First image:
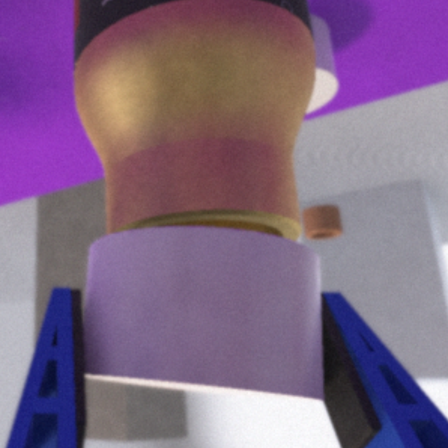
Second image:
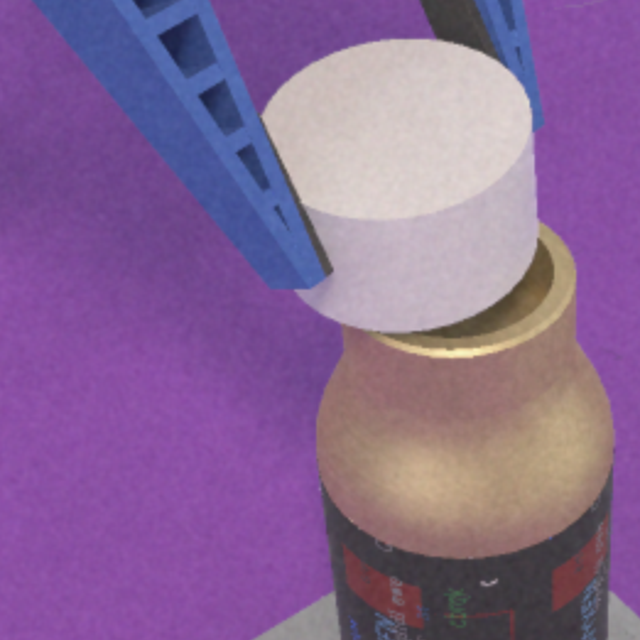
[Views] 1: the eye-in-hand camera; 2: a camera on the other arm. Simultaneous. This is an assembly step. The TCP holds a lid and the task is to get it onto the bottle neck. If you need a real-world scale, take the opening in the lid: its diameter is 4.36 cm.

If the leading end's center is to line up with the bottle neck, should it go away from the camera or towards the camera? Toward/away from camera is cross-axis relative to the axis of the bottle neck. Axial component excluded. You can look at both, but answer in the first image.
Away
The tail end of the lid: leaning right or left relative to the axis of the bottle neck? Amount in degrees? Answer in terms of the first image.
Left, 6 degrees
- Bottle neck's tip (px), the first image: x=200, y=243
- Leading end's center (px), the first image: x=198, y=257
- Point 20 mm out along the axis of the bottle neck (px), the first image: x=207, y=331
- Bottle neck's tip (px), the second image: x=455, y=271
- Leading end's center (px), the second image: x=408, y=237
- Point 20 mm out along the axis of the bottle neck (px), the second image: x=451, y=183
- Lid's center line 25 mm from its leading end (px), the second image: x=394, y=132
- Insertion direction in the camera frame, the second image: [0.07, 0.75, 0.66]
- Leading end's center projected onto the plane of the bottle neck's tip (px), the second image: x=410, y=261
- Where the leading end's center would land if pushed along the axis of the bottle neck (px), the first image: x=196, y=232
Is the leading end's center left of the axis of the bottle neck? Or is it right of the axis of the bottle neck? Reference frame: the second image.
Left
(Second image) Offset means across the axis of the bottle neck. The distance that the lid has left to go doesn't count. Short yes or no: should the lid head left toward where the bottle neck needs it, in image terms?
No
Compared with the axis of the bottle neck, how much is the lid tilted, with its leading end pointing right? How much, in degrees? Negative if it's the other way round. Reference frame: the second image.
2
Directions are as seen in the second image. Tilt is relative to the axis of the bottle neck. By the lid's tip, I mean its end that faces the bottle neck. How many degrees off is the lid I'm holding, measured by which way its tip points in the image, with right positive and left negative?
2°
